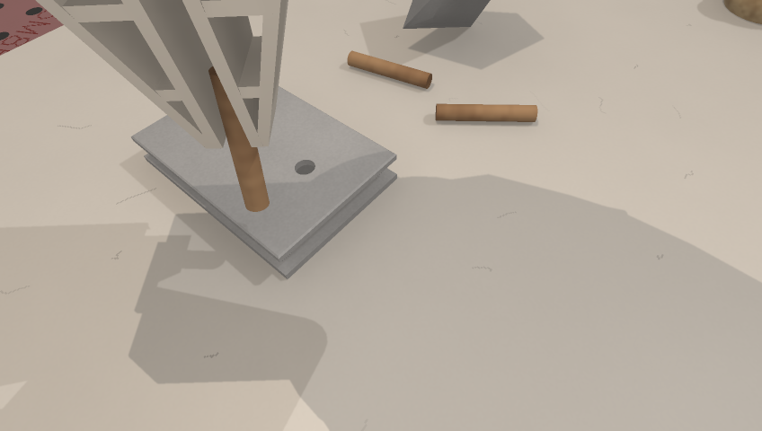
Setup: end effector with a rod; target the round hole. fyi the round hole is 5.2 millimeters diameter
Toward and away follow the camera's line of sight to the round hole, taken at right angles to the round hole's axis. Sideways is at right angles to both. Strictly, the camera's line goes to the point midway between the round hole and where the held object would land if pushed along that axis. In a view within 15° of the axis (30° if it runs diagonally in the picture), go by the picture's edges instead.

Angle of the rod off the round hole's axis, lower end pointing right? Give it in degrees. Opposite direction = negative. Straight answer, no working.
-6
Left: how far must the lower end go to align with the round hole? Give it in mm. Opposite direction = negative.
-12.8
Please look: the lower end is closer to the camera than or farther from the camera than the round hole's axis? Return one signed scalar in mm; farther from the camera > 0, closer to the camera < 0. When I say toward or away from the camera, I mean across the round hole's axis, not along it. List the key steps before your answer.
Lower end at x=257, y=203, round hole at x=304, y=167
Gap along the axis ≈ 8.5 mm
Pushed straight in, it lands at x=267, y=227
Its miss has a component of 46.3 px closer to the camera
Scale that way ≈ 3.13 px/mm
Offset = 46.3 / 3.13 = 14.8 mm
Final answer: -14.8
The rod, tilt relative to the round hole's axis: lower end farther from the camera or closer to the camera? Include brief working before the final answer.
If it were straight, the rod would be seen about 42° from end-on
It's seen about 50° from end-on
Its top leans 50 - 42 = 8° farther from the camera, so its lower end points closer to the camera
Final answer: Closer
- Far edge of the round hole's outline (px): x=302, y=160
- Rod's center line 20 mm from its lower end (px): x=236, y=120
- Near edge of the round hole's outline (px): x=307, y=174
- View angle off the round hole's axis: 44°
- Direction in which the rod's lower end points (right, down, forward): [-0.01, 0.73, 0.68]
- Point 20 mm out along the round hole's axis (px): x=288, y=103
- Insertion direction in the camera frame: [0.03, 0.60, 0.80]
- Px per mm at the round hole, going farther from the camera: 2.9
